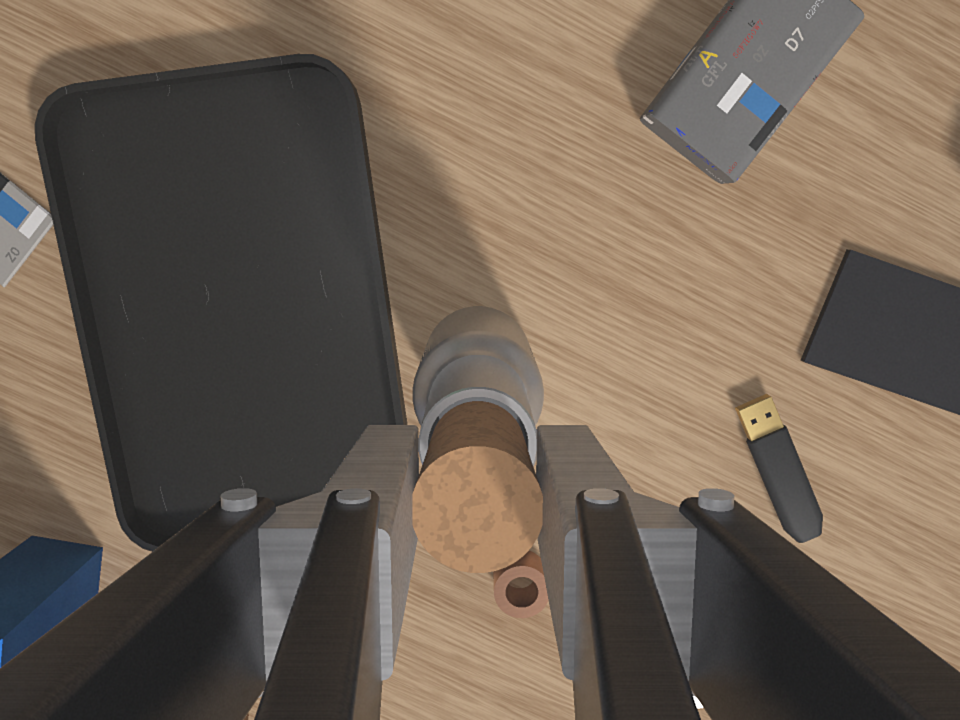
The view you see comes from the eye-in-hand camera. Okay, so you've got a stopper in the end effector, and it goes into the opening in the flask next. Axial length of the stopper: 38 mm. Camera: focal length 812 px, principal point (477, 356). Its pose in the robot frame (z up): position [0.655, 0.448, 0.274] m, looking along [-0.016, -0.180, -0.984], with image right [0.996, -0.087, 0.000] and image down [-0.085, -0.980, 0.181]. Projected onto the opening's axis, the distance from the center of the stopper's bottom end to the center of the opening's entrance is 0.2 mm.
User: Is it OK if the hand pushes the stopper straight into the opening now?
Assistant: Yes. It's lined up and straight, so guide it straight in.
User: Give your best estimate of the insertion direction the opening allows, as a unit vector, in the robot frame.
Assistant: [0.00, 0.00, -1.00]
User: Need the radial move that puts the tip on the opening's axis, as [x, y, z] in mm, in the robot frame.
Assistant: [0.1, 0.1, 0.0]
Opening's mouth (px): (478, 445)
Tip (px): (477, 446)
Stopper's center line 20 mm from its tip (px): (477, 476)
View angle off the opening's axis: 16.7°
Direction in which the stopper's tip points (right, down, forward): [0.00, -0.18, 0.98]
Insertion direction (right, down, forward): [0.00, -0.18, 0.98]
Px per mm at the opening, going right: 4.6
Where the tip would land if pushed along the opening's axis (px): (477, 446)
